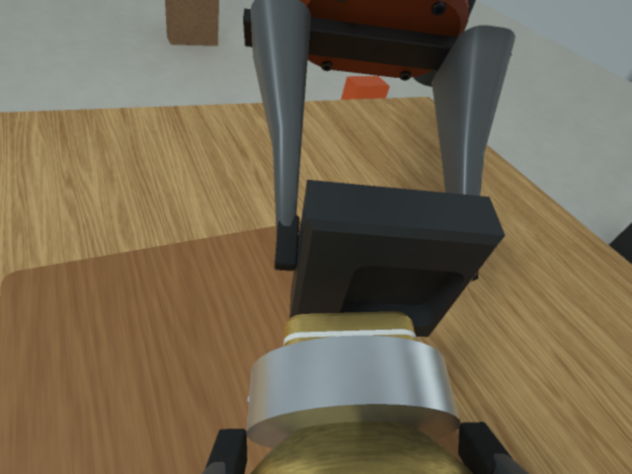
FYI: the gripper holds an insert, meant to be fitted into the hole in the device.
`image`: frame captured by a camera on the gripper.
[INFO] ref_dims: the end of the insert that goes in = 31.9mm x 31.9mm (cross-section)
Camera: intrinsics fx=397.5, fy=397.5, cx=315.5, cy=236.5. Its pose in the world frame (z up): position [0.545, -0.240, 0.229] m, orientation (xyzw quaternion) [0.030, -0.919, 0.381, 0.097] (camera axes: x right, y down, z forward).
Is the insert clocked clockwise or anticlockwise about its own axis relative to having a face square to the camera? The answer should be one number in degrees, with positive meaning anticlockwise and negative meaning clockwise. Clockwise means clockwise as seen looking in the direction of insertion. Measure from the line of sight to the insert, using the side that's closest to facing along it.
-6
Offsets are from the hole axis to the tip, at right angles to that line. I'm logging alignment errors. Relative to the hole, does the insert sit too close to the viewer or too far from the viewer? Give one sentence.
It sits too close to the viewer.
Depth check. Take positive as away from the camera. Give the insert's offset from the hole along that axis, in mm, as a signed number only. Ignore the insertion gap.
-5.7
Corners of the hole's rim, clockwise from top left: (356, 264), (469, 273), (430, 327), (336, 321)
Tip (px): (345, 341)
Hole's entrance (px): (397, 299)
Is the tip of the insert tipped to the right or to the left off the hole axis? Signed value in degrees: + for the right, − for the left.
-2
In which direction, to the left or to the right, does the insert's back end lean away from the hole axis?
Right
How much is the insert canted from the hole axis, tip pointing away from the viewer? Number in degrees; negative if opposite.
+1
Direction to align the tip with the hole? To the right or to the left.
Right
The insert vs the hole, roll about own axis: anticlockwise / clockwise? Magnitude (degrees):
7° anticlockwise
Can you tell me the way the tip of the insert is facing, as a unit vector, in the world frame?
[0.03, -1.00, 0.06]
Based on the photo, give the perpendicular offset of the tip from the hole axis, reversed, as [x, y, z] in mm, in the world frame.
[-17.1, 0.0, 0.3]
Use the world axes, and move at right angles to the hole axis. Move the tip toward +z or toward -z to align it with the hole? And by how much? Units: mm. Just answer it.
0.3 mm +z
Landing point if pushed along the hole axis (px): (342, 294)
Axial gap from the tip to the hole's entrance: 15.0 mm
